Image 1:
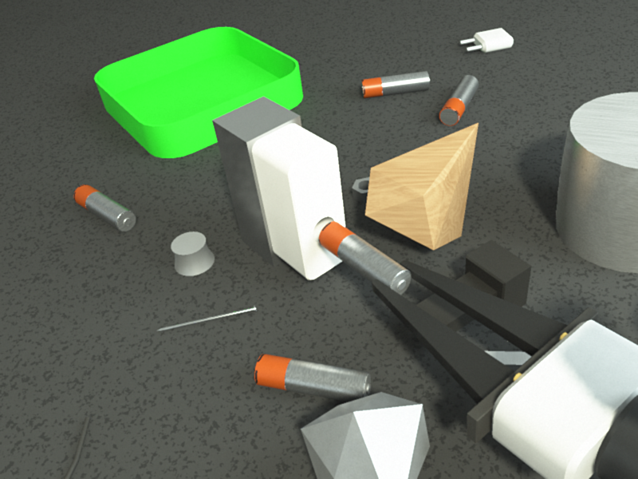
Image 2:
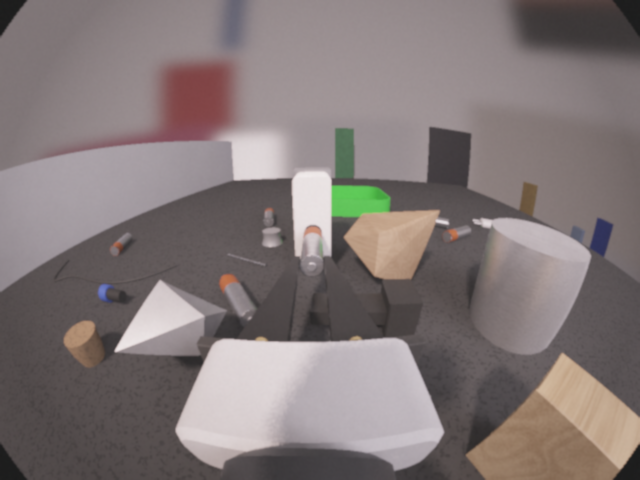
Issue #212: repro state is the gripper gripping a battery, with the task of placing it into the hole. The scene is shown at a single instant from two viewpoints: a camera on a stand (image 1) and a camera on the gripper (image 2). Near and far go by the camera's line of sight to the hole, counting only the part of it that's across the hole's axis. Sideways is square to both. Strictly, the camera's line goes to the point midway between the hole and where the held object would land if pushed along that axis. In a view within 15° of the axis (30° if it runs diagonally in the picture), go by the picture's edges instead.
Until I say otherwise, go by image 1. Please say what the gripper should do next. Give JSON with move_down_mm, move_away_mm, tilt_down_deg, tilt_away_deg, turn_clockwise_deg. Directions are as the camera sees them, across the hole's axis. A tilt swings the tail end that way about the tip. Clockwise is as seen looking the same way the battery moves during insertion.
{"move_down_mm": -0.2, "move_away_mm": 0.0, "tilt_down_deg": 0, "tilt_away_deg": 0, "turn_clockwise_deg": 0}
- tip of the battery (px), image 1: (329, 233)
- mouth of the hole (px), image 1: (323, 229)
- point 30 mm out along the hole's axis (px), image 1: (354, 251)
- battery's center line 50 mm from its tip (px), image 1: (382, 271)
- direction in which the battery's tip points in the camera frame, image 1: [-0.62, -0.45, 0.64]
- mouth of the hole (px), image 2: (313, 233)
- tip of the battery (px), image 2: (312, 235)
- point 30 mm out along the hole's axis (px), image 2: (312, 244)
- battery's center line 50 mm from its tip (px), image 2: (312, 257)
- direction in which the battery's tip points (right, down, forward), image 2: [-0.02, -0.37, 0.93]
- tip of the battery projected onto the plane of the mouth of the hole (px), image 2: (312, 233)
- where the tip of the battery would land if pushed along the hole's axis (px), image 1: (323, 229)
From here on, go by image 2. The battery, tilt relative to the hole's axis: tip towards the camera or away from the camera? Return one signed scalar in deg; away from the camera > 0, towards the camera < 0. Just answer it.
0
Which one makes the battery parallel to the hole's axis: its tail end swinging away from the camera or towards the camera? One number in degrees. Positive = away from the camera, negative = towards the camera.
0
